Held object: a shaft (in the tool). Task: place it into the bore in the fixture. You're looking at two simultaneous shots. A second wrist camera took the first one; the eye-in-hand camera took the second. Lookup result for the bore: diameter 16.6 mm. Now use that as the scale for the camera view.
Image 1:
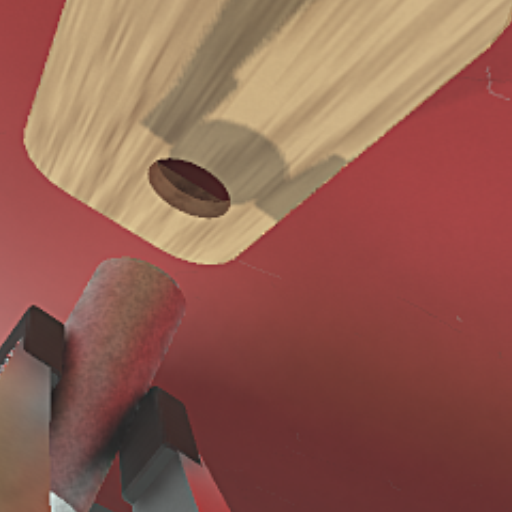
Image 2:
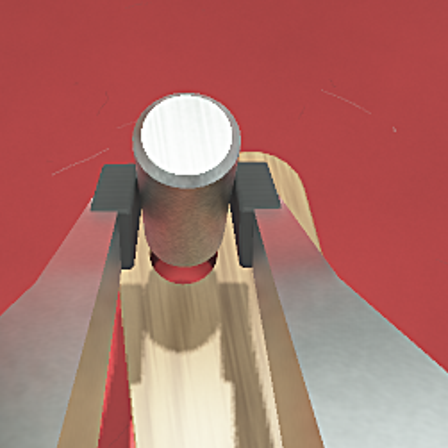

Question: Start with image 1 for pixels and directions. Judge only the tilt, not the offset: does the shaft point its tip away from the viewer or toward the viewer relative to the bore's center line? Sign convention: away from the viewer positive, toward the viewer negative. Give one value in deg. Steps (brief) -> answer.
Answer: If it were straight, the shaft would be seen about 65° from end-on
It's seen about 59° from end-on
Its back end leans 65 - 59 = 6° toward the viewer, so its tip points away from the viewer
Final answer: 6

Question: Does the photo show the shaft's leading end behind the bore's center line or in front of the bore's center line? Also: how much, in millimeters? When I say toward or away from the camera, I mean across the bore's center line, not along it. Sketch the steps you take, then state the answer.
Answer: Image 1: tip at (144, 284), bore at (188, 189)
Image 2: tip at (184, 231), bore at (183, 252)
Let g be the gap along the axis, d the offset away from image 1's camera, and s the offset to the right in image 1
s ≈ 1.2 mm
In image 1 it looks 17.1 mm out along the axis: 0.85 g + 0.53 d = 17.1
In image 2 it looks 4.3 mm out along the axis: 0.41 g + 0.89 d - 0.21 s = 4.3
Solving: g = 23.8 mm, d = -5.8 mm
Final answer: 5.8 mm in front
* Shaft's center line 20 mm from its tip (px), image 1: (91, 382)
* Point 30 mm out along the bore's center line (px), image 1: (115, 321)
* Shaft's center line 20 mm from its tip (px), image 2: (185, 191)
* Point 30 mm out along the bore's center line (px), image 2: (181, 190)
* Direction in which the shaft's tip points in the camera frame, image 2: [0.00, 0.40, 0.91]
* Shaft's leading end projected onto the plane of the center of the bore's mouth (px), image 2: (185, 276)
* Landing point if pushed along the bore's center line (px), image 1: (203, 175)
